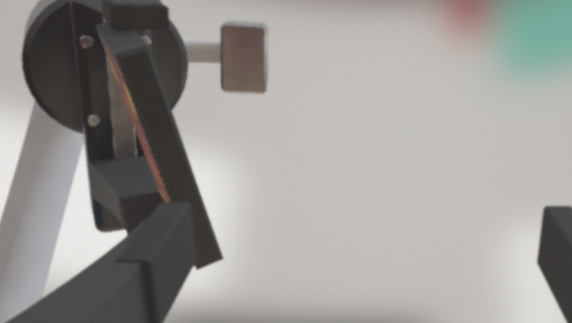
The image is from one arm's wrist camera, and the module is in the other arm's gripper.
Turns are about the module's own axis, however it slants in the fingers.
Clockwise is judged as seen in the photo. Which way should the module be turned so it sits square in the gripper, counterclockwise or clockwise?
Clockwise
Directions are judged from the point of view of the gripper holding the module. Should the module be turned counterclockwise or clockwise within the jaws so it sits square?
Counterclockwise
